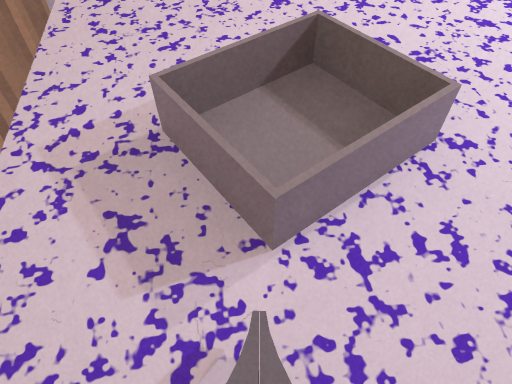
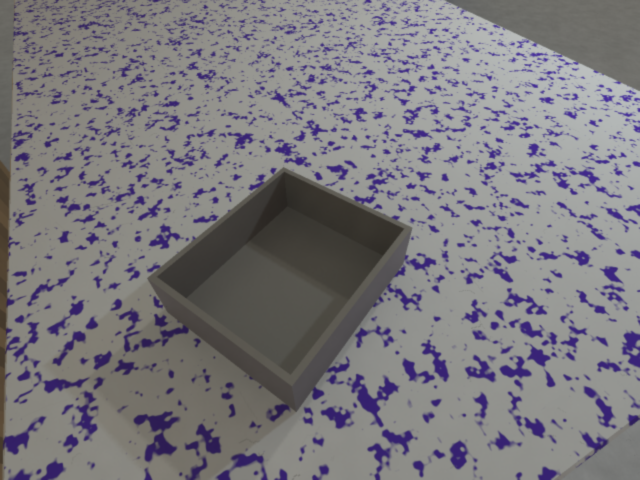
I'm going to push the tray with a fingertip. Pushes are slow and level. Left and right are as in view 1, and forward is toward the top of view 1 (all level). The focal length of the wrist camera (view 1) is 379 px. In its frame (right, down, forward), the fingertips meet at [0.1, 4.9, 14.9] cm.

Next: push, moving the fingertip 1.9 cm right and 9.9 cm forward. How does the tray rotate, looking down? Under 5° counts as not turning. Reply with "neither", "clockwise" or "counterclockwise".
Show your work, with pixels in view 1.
The push goes from [259, 317] to [292, 144].
In view 1, it goes mostly up.
The center of mass is at [298, 118].
The push's line passes through the center of mass.
Pushing up, through the center of mass, slides it with almost no turn.
Answer: neither
